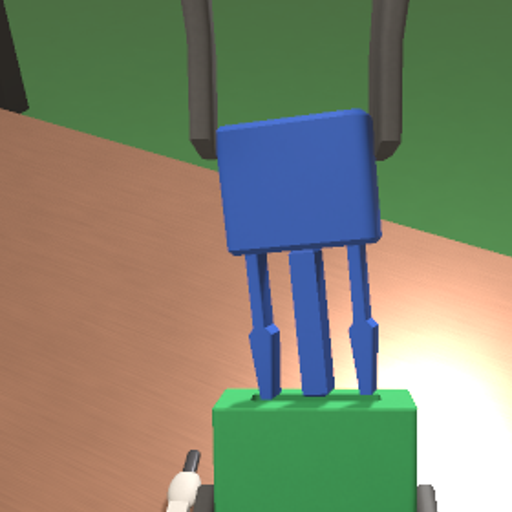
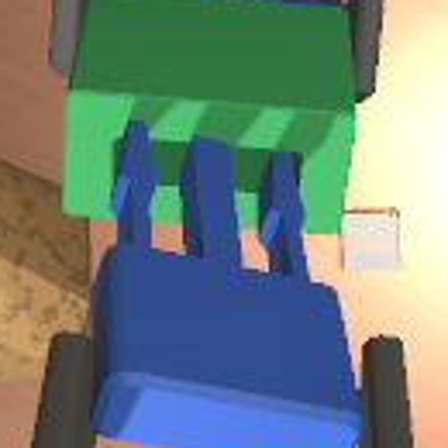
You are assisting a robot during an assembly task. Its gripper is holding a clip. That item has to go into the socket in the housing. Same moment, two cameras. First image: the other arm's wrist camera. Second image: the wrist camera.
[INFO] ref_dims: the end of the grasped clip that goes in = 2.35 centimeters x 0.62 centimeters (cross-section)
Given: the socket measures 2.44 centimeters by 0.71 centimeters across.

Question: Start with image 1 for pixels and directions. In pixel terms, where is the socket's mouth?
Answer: (316, 397)
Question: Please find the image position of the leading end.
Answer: (319, 393)
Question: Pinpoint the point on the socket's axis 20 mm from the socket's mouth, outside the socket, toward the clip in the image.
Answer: (315, 291)
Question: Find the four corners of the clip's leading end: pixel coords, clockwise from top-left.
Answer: (260, 399), (270, 392), (378, 387), (372, 394)
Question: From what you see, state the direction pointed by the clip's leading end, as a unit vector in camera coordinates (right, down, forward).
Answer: [0.09, 0.98, 0.17]
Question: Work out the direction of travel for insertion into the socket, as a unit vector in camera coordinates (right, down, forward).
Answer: [0.00, 0.99, 0.16]
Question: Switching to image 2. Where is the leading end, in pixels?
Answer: (202, 155)
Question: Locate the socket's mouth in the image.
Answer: (207, 166)
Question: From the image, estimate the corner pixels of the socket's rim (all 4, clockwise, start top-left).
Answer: (113, 135), (304, 151), (298, 196), (110, 181)
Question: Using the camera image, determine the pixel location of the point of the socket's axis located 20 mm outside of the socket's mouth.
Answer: (200, 263)
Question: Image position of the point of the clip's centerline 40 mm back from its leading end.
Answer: (223, 369)
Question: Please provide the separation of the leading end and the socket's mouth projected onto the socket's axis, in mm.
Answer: 1.2 mm
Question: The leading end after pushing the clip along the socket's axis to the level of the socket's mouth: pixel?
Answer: (203, 150)
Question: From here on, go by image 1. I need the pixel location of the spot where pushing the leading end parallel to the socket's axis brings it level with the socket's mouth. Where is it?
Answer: (319, 399)
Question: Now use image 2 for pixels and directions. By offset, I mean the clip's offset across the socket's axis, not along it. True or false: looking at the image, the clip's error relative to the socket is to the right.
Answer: False
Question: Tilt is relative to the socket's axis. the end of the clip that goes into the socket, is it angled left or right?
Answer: left
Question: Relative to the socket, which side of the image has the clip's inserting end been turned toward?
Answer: Left
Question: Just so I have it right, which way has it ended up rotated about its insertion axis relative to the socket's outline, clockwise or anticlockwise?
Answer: Clockwise
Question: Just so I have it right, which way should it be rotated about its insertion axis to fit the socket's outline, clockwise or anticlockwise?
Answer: Anticlockwise
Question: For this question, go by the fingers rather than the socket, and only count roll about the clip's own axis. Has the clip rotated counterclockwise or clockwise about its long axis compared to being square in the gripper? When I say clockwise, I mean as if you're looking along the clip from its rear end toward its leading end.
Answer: Clockwise
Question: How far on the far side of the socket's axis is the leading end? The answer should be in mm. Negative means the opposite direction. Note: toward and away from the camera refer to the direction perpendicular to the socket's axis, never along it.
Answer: -2.4
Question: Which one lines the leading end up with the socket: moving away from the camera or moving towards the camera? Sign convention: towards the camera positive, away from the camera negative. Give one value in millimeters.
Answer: -2.4
